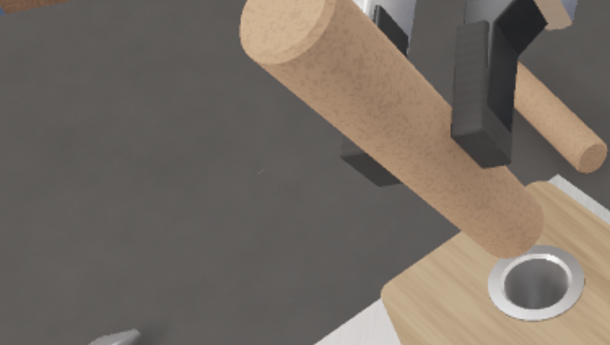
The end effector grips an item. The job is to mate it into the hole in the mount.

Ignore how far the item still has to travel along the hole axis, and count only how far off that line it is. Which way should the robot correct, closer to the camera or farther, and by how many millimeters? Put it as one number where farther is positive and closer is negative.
+1.8 mm
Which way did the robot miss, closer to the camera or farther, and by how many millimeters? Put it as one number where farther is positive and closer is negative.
-1.8 mm
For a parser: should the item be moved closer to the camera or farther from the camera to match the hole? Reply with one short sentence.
It should be moved farther from the camera.
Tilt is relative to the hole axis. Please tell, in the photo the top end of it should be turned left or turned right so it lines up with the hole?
right
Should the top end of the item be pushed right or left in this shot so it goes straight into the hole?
Right.
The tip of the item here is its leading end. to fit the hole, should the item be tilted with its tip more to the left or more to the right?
left
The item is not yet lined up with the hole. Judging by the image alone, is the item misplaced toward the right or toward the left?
Toward the left
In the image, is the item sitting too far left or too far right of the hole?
Left
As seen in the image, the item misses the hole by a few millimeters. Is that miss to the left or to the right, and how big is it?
To the left, 4.5 mm
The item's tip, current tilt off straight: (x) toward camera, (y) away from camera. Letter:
y
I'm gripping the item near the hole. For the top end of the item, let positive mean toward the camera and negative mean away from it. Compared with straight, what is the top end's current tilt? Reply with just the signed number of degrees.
14.3
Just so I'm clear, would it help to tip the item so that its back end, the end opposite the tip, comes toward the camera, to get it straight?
No
